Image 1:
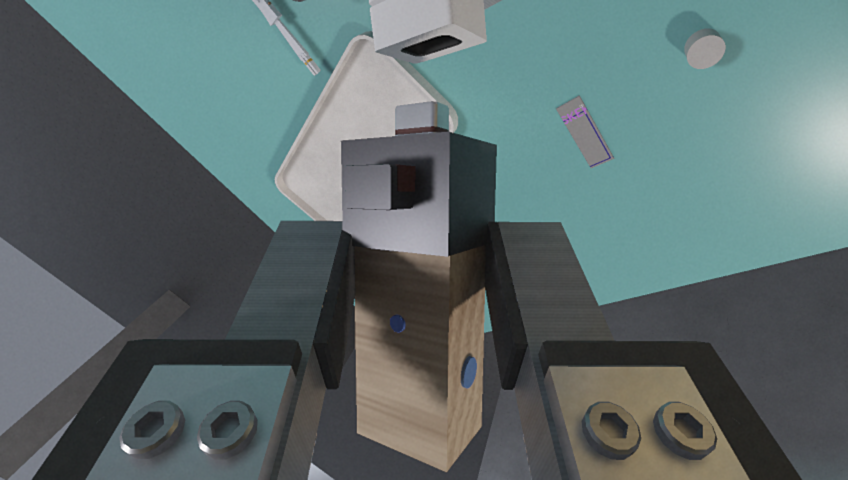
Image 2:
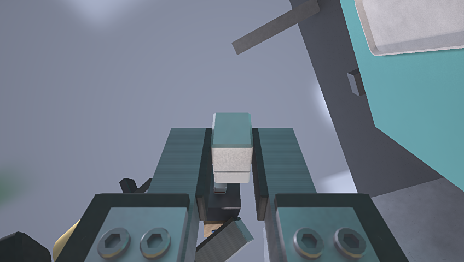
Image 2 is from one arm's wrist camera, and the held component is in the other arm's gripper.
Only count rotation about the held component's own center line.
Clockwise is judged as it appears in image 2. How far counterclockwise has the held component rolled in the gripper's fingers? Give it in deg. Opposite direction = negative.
-32

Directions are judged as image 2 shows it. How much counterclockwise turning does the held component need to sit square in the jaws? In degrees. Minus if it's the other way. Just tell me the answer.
32

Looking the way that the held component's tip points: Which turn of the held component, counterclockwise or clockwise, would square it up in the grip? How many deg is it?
32° clockwise

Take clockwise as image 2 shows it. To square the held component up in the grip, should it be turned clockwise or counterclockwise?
counterclockwise
